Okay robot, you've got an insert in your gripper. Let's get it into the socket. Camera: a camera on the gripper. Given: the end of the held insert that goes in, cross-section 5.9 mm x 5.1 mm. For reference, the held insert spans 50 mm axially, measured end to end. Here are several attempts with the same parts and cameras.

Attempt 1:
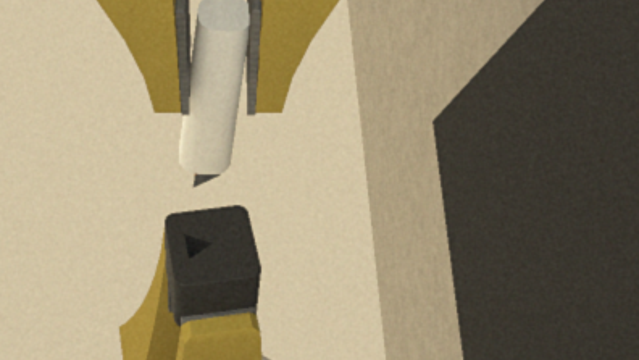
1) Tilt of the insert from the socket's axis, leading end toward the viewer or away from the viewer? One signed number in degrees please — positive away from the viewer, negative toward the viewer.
+9

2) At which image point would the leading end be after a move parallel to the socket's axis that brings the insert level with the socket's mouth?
(200,231)

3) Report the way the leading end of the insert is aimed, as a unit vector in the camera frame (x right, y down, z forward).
[-0.11, 0.56, 0.82]

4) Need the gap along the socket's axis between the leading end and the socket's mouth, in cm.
1.9 cm

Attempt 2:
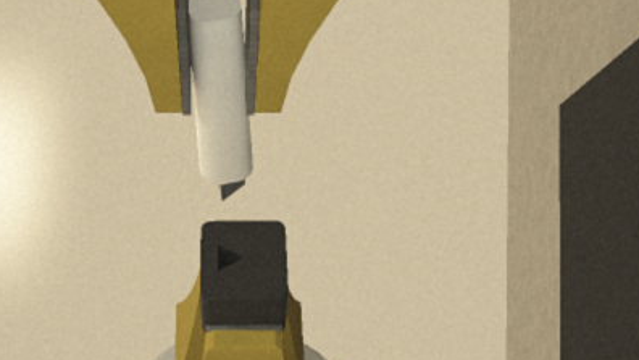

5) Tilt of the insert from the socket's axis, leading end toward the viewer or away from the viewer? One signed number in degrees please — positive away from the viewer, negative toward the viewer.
0

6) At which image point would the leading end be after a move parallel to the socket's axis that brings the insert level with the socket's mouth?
(228,240)

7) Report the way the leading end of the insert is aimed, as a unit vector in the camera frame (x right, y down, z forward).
[0.03, 0.63, 0.77]

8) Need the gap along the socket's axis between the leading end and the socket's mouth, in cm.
1.9 cm

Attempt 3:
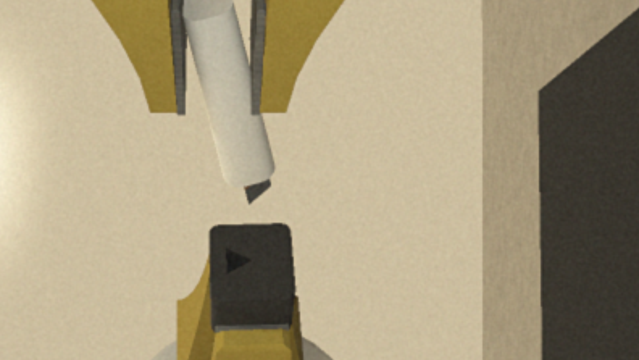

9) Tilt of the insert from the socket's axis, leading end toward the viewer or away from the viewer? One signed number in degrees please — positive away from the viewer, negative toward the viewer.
-2

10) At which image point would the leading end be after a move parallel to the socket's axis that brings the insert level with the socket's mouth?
(250,259)

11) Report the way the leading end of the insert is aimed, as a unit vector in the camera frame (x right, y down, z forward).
[0.15, 0.65, 0.75]

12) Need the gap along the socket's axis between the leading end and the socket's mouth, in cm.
2.7 cm

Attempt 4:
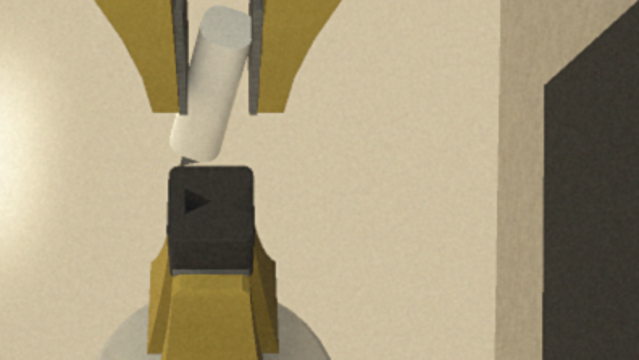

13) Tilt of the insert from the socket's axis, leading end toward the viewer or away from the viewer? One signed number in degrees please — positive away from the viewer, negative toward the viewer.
+12

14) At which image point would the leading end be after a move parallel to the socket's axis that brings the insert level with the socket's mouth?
(193,192)

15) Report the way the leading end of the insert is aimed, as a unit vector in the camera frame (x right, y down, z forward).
[-0.16, 0.44, 0.88]

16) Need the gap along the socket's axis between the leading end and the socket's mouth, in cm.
1.3 cm

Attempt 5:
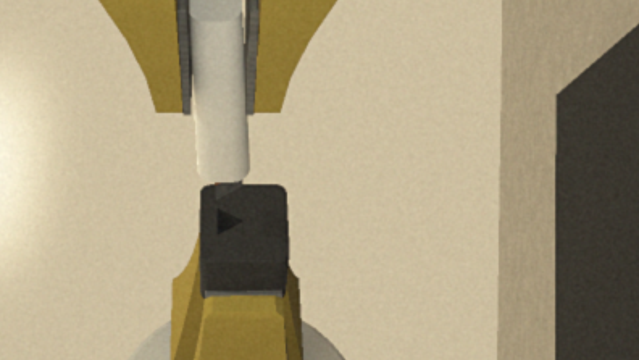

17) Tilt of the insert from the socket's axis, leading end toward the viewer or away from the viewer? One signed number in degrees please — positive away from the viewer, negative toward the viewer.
0

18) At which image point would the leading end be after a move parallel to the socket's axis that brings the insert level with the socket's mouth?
(224,216)

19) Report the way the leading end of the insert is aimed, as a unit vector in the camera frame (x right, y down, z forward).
[0.01, 0.63, 0.78]

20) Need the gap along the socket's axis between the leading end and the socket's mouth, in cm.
1.0 cm

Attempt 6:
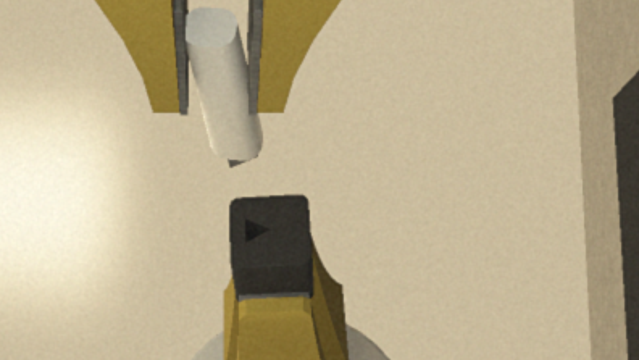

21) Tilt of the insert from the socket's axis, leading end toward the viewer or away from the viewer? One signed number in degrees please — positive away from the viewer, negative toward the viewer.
+14

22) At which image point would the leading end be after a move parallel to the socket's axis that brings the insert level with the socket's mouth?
(251,236)

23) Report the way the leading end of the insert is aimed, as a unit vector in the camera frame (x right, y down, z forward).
[0.09, 0.44, 0.89]

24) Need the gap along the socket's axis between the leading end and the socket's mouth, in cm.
2.9 cm

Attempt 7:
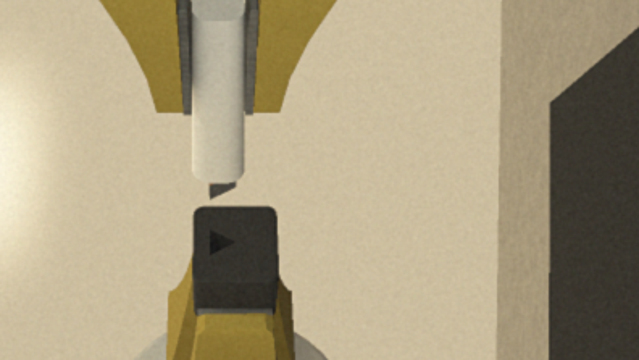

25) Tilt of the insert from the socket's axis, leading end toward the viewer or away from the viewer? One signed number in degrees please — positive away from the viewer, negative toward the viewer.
0

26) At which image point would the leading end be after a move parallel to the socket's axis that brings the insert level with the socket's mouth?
(218,242)

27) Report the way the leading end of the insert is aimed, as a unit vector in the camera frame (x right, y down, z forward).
[-0.02, 0.63, 0.78]

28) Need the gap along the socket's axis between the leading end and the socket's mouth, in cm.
2.0 cm

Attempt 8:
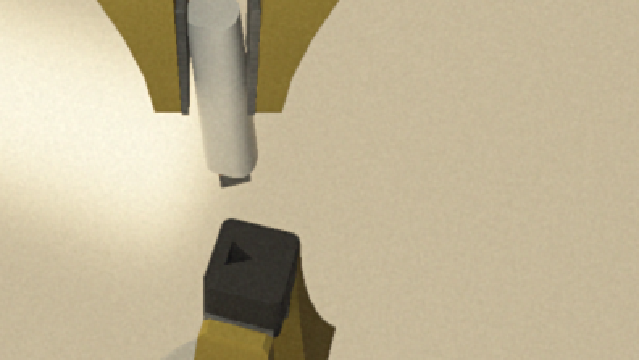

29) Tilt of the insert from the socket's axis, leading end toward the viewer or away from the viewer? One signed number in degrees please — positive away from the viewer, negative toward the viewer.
+5

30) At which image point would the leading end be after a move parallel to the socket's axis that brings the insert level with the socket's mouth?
(231,258)

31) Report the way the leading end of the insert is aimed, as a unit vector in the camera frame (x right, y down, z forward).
[0.05, 0.57, 0.82]

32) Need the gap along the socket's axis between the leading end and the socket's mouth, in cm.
3.0 cm
